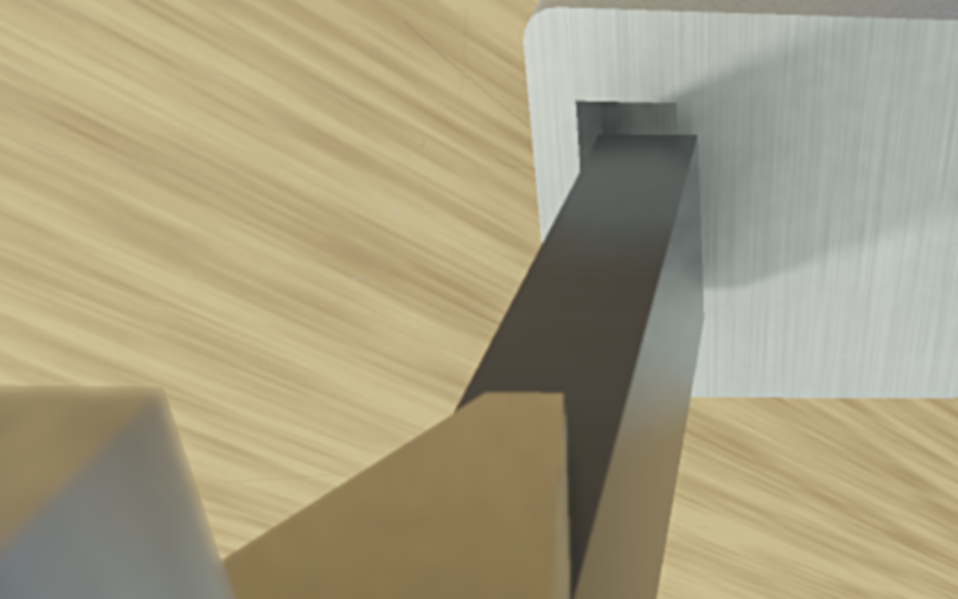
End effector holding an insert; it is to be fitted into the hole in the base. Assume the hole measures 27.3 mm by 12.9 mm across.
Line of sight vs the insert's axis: 26°
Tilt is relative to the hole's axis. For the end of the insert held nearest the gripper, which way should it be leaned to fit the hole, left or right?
right
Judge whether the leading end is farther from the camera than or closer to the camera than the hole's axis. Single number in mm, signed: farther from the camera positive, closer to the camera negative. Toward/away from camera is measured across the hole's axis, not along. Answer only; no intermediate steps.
2.6
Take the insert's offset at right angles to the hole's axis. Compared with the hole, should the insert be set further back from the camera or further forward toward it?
Further forward
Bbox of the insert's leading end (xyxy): [599, 133, 704, 318]
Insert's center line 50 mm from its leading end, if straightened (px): [626, 498]
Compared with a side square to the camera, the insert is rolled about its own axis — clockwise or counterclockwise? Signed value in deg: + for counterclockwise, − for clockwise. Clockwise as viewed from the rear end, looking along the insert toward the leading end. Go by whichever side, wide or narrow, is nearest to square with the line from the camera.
18
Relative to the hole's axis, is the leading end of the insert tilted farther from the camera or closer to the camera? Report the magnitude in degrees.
Farther, 4°
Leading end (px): [654, 230]
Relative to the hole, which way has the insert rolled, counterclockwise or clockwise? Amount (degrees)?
Counterclockwise, 2°
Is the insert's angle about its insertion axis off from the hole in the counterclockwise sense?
Yes.
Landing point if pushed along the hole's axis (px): [655, 216]
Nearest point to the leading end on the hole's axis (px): [627, 210]
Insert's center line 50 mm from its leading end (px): [583, 463]
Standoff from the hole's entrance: 3.9 mm
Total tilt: 6°
